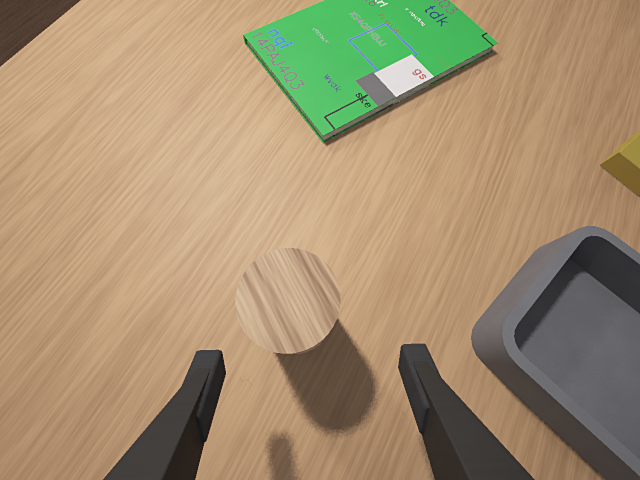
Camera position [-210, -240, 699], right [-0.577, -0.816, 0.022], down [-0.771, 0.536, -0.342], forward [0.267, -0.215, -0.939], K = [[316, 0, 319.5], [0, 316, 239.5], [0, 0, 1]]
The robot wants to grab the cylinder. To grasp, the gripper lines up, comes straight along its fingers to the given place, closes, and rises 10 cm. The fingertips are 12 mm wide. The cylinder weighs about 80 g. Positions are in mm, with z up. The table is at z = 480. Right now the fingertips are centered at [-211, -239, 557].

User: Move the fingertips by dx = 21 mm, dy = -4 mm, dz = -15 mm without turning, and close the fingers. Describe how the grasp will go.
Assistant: It's held firmly, and lifts cleanly.
